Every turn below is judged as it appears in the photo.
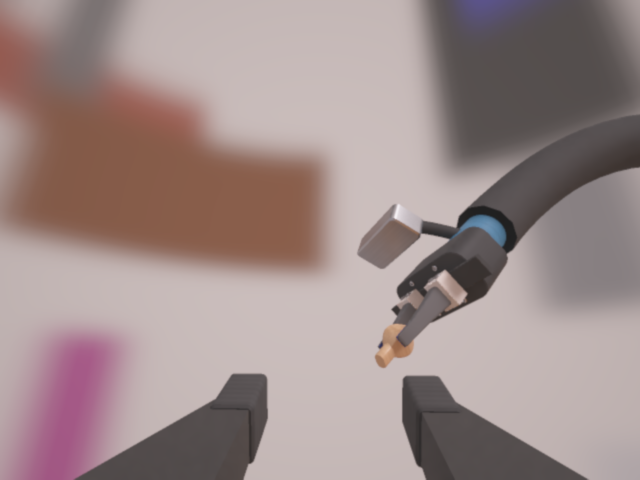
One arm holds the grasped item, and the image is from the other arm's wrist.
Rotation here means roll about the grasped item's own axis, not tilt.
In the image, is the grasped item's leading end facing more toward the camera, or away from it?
toward

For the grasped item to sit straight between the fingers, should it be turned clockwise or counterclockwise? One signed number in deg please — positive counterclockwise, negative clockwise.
30.0

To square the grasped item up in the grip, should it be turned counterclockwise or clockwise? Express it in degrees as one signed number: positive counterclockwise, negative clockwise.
30.0
